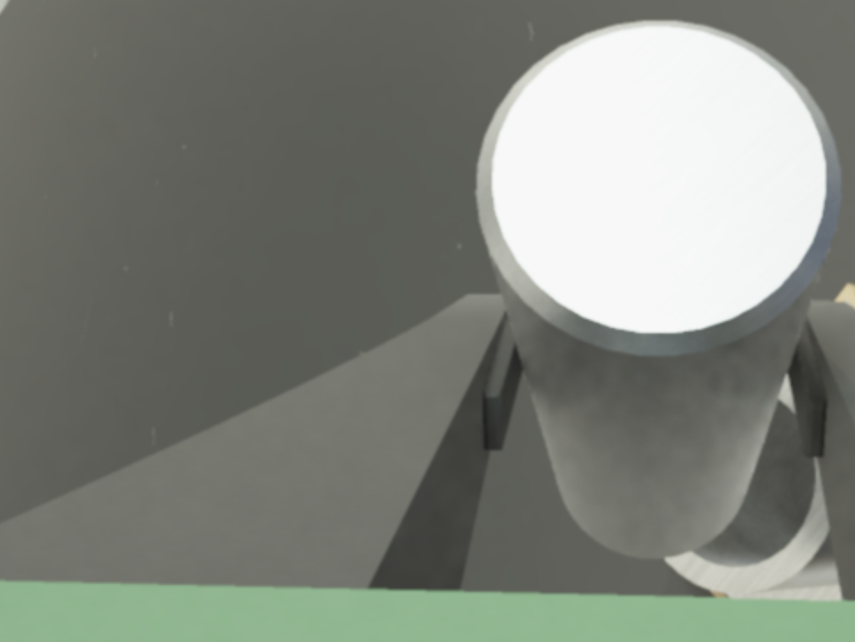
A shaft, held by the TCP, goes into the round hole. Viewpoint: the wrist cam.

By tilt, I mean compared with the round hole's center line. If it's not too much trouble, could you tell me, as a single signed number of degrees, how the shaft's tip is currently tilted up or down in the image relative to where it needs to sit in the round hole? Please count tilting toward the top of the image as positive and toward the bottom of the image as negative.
-12.4°

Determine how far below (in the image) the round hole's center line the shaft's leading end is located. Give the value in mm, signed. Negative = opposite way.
-1

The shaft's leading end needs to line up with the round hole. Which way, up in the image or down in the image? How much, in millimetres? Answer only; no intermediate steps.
Down, 1 mm

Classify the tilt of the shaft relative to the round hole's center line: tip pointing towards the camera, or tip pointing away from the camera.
Away

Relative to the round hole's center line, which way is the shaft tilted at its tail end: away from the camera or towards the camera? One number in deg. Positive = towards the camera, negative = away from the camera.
31.9

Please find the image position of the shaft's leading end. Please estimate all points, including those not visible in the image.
[653, 463]

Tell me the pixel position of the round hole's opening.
[733, 475]

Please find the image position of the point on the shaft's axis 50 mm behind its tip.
[654, 372]

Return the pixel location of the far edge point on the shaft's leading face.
[567, 447]

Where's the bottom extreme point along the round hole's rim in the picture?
[728, 566]

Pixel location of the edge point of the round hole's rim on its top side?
[738, 384]

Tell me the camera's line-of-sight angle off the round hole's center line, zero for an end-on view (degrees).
29.1 degrees

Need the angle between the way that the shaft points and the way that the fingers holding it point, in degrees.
38.1 degrees

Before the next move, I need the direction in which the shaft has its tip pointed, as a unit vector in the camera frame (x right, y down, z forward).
[0.01, 0.31, 0.95]

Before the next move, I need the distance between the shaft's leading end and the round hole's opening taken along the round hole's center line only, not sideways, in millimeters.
25 mm

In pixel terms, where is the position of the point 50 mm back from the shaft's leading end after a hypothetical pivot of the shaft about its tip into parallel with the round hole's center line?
[437, 449]

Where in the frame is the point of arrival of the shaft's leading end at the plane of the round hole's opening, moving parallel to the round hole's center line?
[733, 468]
